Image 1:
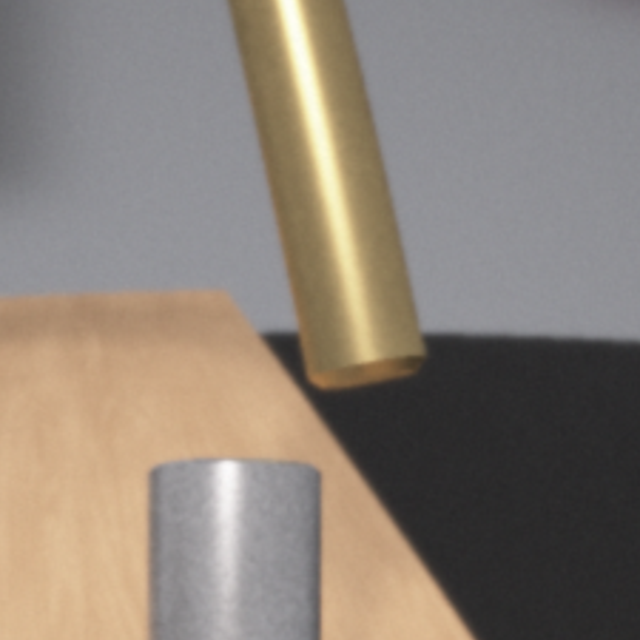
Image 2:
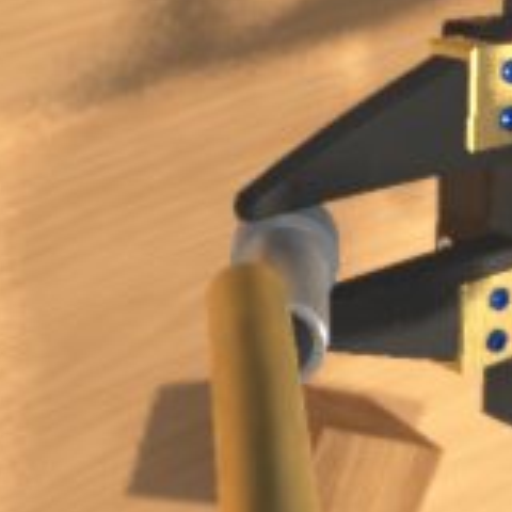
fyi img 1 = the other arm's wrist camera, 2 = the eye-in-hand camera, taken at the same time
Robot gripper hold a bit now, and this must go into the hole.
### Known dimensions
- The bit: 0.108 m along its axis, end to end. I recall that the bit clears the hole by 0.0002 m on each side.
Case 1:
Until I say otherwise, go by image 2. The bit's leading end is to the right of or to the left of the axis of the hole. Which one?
left

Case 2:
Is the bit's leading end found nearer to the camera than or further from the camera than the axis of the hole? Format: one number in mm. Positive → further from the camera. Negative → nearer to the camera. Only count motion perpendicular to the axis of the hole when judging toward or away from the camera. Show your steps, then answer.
Image 2: leading end at (246, 291), hole at (275, 345)
Image 1: leading end at (369, 379), hole at (234, 468)
Let g be the gap along the axis, d the offset away from image 2's camera, and s the offset to the right in image 2
s ≈ -4.3 mm
In image 2 it looks -6.0 mm out along the axis: 0.41 g + 0.91 d + 0.03 s = -6.0
In image 1 it looks 6.9 mm out along the axis: 0.99 g - 0.02 d + 0.12 s = 6.9
Solving: g = 7.3 mm, d = -9.7 mm
Answer: -9.7

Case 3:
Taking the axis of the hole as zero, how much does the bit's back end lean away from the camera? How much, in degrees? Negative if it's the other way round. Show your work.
If it were straight, the bit would be seen about 22° from end-on
It's seen about 33° from end-on
Its back end leans 33 - 22 = 11° further from the camera, so its leading end points nearer to the camera
Answer: 11

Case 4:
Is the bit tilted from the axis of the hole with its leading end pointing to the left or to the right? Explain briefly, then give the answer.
Leading end at (246, 291)
30 mm back along its center line: (263, 459)
If it were straight, that would be at (226, 409)
The difference has a component of 43.7 px to the right
At about 10.59 px/mm, that's 43.7 / 10.59 = 4.1 mm
Its back end leans asin(4.1 / 30) = 8° that way, so its leading end points to the left
Answer: left

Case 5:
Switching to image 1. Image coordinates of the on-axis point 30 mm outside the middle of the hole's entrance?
(235, 94)

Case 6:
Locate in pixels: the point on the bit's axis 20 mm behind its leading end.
(316, 133)

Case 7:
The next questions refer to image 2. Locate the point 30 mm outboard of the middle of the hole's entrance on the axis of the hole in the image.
(263, 465)

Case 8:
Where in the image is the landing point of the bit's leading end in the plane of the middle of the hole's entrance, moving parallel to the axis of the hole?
(250, 269)

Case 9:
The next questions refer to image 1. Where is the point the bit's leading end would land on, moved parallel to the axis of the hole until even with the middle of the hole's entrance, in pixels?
(370, 473)
